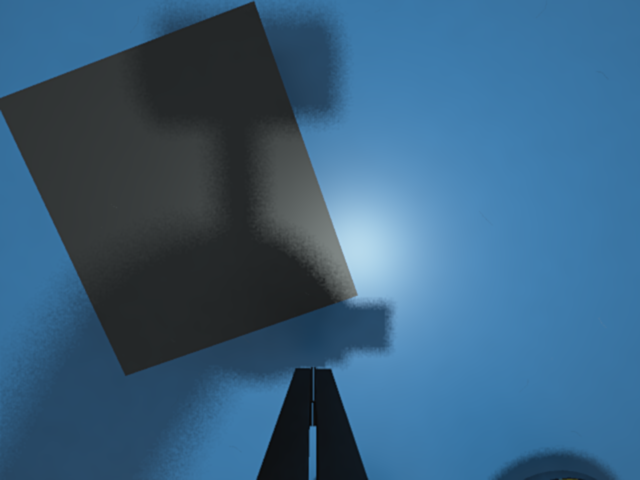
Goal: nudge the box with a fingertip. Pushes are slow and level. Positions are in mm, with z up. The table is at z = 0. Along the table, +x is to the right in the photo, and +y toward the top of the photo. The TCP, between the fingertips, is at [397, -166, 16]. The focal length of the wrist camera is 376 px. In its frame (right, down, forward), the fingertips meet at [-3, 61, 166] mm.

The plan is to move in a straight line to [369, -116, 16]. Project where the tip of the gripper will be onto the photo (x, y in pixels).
[247, 268]

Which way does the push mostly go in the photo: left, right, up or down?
up

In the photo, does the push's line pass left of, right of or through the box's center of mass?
Through it

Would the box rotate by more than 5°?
No

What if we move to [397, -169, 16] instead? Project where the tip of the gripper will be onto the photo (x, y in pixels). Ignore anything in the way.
[313, 383]
